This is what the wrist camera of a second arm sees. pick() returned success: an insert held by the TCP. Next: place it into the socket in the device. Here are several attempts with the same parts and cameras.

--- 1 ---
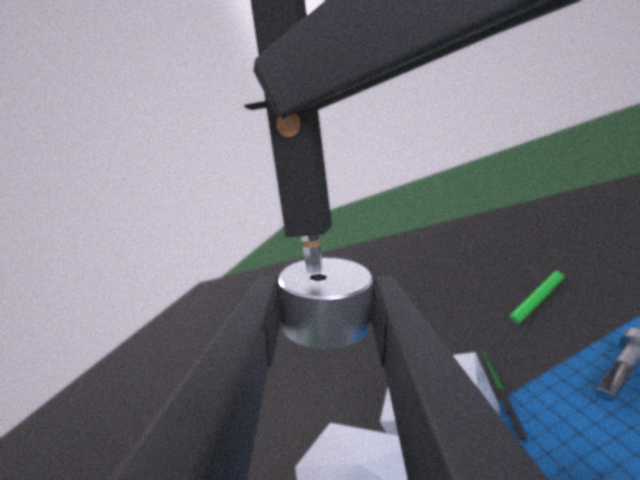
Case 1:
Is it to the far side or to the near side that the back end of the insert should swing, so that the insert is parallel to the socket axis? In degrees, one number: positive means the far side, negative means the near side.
-7

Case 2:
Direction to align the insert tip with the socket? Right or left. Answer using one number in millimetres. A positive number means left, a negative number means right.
-0.9

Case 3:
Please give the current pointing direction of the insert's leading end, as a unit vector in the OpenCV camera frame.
[0.12, 0.97, 0.21]

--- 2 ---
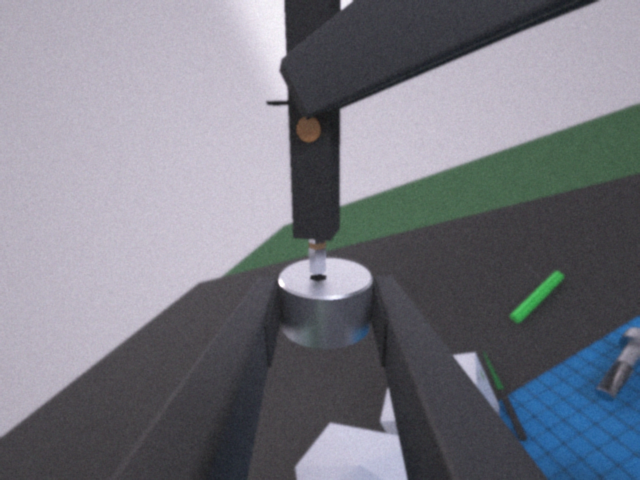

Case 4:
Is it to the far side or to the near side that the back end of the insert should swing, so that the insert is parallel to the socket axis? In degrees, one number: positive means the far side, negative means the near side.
-1

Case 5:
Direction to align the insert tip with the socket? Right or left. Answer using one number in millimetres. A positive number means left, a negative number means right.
-0.1

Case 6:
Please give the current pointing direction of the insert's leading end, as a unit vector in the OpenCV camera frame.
[0.01, 0.95, 0.31]

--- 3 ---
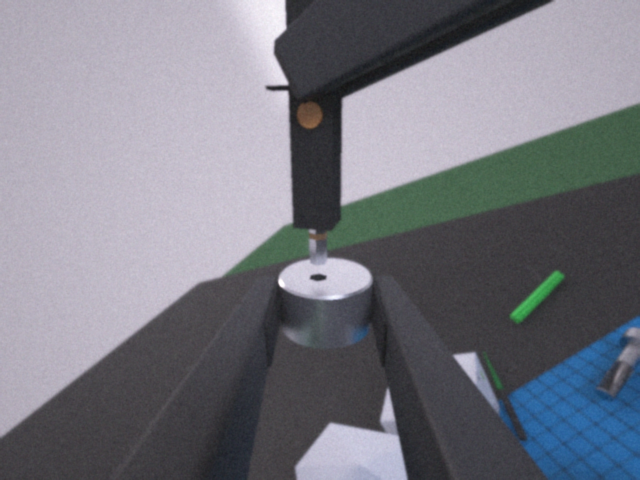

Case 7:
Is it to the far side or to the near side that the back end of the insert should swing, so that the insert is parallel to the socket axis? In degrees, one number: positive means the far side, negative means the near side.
0

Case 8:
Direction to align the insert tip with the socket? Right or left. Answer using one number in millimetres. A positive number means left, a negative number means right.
0.1

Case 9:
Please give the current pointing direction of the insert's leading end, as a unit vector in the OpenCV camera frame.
[0.01, 0.95, 0.32]

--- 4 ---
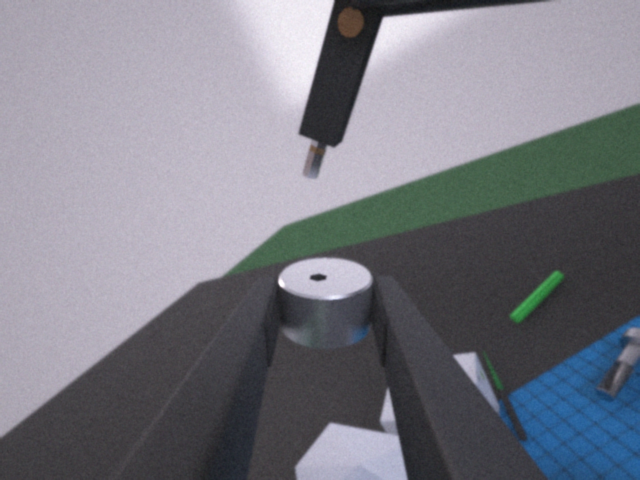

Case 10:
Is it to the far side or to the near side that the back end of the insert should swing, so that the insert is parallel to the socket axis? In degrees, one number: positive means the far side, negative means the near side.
10

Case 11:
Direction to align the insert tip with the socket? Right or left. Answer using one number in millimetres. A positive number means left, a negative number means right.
-2.1

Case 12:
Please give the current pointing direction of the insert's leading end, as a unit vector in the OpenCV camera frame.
[-0.29, 0.84, 0.46]

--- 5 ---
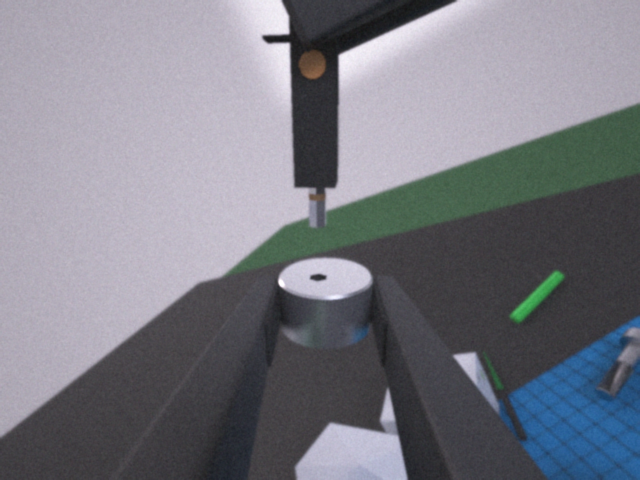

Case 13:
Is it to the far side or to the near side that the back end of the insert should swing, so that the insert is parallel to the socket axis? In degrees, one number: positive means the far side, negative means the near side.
0

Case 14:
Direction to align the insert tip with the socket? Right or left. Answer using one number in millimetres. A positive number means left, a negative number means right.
0.0

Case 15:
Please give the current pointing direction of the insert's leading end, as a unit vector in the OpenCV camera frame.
[0.01, 0.95, 0.32]

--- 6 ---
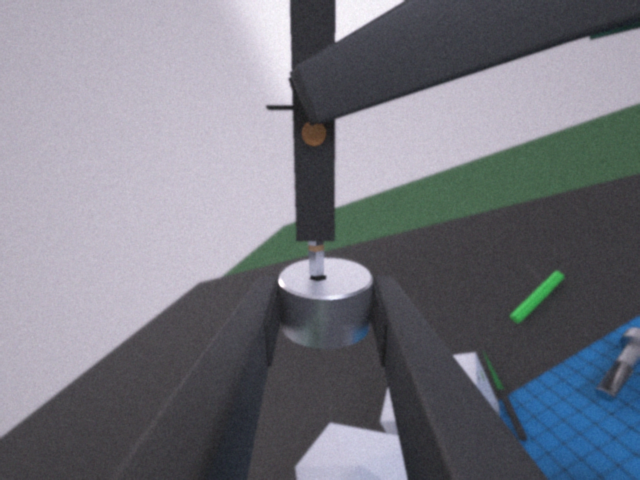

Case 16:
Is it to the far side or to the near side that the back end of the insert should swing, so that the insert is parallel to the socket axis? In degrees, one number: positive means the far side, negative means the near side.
-3

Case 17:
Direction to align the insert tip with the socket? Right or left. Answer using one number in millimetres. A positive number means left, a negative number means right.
-0.5

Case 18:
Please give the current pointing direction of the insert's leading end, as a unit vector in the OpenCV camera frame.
[0.01, 0.96, 0.28]

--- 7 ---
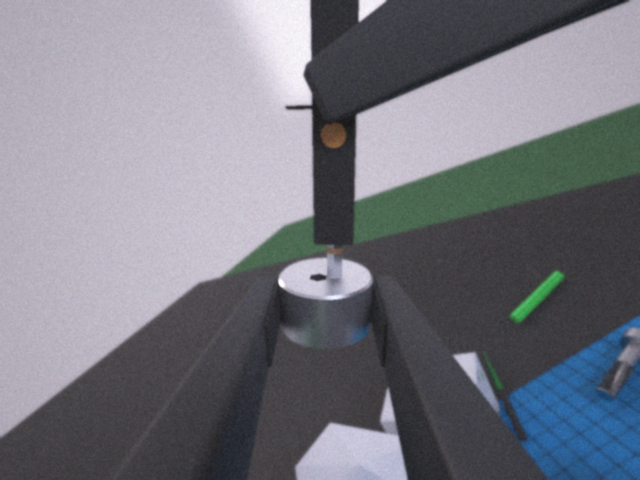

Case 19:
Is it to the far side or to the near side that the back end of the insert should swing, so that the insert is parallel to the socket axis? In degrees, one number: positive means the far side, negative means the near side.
0

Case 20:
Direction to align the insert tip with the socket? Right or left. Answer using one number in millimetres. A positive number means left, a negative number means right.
4.8

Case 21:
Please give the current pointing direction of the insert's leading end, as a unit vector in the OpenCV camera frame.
[0.01, 0.95, 0.32]

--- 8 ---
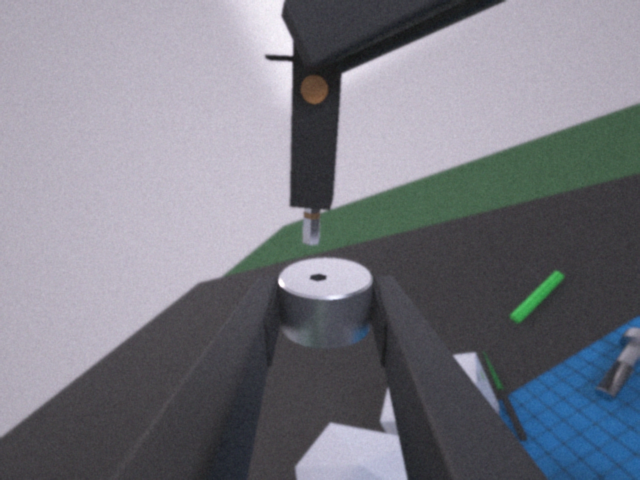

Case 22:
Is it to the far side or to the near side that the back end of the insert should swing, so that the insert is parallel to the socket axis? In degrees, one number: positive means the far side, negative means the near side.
3

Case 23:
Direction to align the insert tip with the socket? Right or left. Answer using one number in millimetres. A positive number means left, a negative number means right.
-2.0

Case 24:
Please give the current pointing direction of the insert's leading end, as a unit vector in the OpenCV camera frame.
[-0.05, 0.92, 0.38]
